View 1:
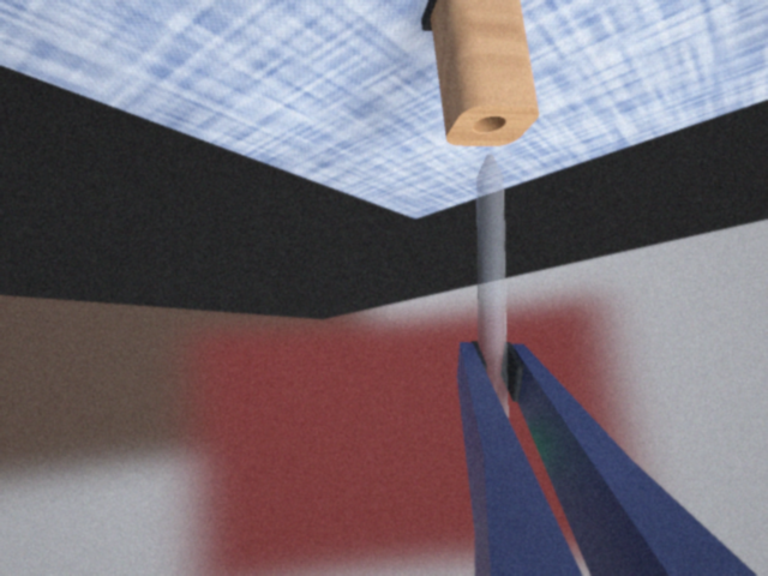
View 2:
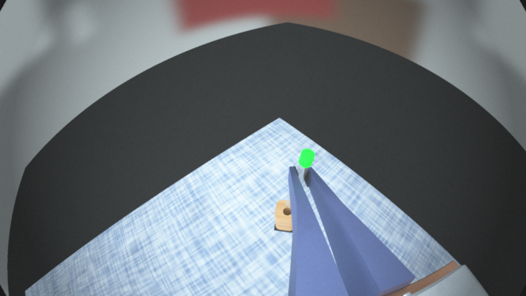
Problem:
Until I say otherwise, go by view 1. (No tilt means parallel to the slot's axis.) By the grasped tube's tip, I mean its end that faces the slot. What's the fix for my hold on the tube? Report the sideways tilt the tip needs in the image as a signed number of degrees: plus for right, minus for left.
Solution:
-7°
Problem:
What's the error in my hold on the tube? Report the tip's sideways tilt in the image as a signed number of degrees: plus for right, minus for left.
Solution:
7°
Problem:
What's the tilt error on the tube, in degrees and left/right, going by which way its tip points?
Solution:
7° right
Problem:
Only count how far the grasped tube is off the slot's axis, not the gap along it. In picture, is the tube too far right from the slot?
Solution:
No
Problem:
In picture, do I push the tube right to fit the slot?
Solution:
Yes
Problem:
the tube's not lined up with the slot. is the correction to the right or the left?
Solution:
to the right
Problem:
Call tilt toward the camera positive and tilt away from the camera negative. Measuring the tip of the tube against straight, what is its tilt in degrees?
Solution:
-2°
